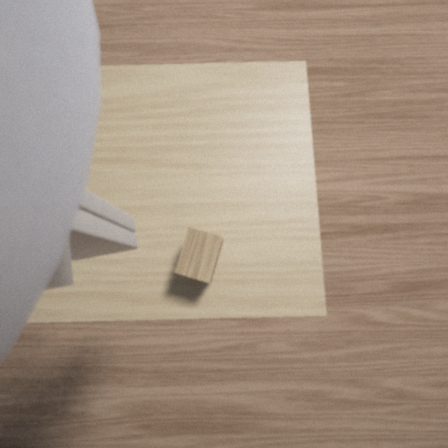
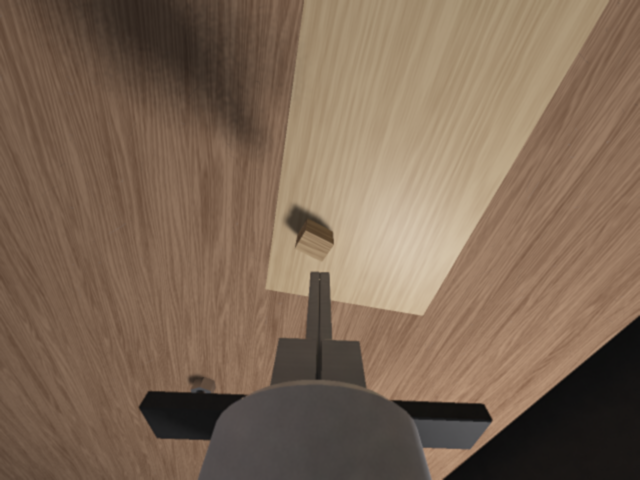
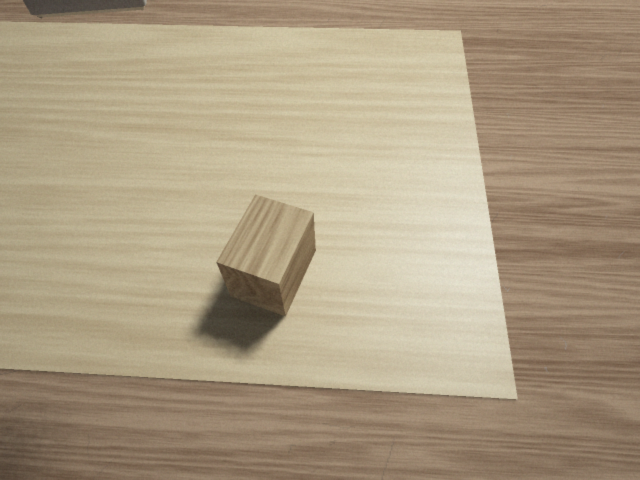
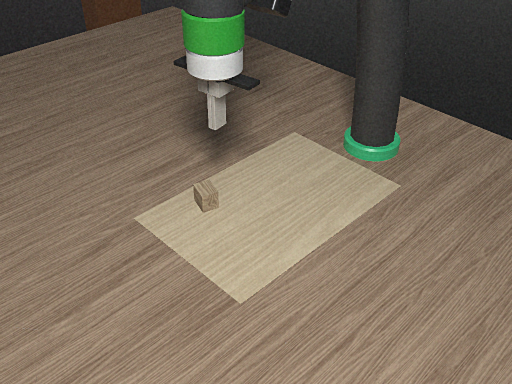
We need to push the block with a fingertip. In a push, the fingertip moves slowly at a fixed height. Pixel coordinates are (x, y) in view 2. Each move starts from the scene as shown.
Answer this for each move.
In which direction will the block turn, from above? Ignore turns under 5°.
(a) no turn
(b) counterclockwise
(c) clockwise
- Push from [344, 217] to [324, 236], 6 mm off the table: c
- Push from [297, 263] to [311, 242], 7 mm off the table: a
